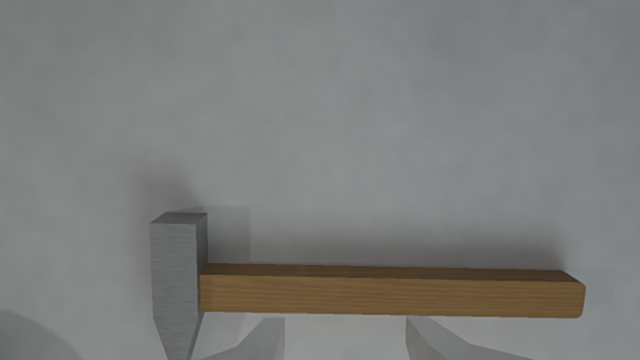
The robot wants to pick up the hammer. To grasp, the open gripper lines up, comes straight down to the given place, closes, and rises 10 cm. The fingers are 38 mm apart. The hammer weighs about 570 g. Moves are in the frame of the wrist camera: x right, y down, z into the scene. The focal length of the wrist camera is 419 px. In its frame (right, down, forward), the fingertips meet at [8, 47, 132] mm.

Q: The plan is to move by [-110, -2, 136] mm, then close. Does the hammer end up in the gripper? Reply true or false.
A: false

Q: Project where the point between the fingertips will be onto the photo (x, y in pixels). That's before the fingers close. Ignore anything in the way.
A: [161, 250]
